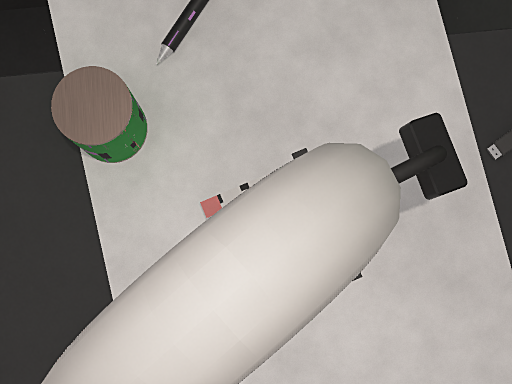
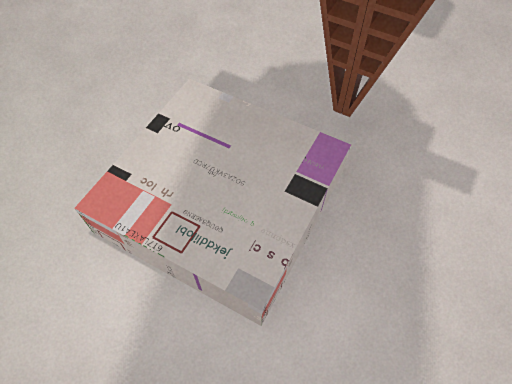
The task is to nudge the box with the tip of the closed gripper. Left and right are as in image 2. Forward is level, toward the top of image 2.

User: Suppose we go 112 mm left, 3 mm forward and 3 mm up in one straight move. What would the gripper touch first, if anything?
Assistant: The box
